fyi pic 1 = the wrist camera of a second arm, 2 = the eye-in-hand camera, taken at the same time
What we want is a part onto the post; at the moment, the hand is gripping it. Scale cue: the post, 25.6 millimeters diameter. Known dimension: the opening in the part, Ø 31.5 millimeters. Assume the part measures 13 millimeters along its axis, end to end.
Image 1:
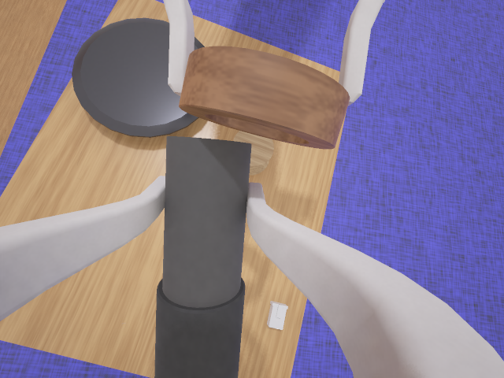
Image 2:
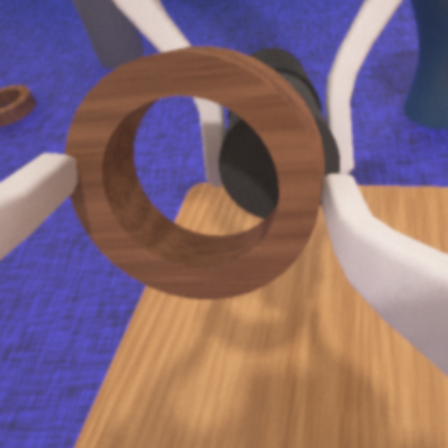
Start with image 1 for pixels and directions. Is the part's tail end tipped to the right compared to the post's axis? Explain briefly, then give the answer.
Leading end at (256, 130)
10 mm back along its center line: (265, 95)
If it were straight, that would be at (259, 95)
The difference has a component of 5.9 px to the right
At about 3.43 px/mm, that's 5.9 / 3.43 = 1.7 mm
Its tail end leans asin(1.7 / 10) = 10° that way, so its leading end points to the left
Final answer: yes
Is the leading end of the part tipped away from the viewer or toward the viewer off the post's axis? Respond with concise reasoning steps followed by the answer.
Leading end at (256, 130)
10 mm back along its center line: (265, 95)
If it were straight, that would be at (259, 95)
The difference has a component of 0.3 px toward the viewer
At about 0.94 px/mm, that's 0.3 / 0.94 = 0.3 mm
Its tail end leans asin(0.3 / 10) = 2° that way, so its leading end points away from the viewer
Final answer: away
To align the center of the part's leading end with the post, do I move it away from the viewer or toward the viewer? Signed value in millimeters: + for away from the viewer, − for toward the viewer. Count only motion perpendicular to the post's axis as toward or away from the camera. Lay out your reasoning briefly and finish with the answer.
Image 1: leading end at (256, 130), post at (210, 140)
Image 2: leading end at (210, 163), post at (279, 165)
Let g be the gap along the axis, d the offset away from image 1's camera, and s the offset to the right in image 1
s ≈ 13.7 mm
In image 1 it looks 4.2 mm out along the axis: 1.0 g - 0.04 d = 4.2
In image 2 it looks -1.6 mm out along the axis: 0.33 g + 0.94 d + 0.01 s = -1.6
Solving: g = 4.1 mm, d = -3.3 mm
Final answer: 3.3
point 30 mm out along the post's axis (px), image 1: (216, 35)
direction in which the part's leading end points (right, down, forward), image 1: [-0.25, 0.96, 0.15]
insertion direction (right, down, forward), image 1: [-0.08, 0.99, 0.14]
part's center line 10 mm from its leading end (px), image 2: (193, 181)
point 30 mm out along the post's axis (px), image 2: (286, 232)
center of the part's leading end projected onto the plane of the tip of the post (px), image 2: (212, 157)
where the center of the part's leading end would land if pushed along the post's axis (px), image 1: (255, 144)
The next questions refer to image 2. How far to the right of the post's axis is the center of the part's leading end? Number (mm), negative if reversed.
-14.1
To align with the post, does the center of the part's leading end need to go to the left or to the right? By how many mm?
14.1 mm right
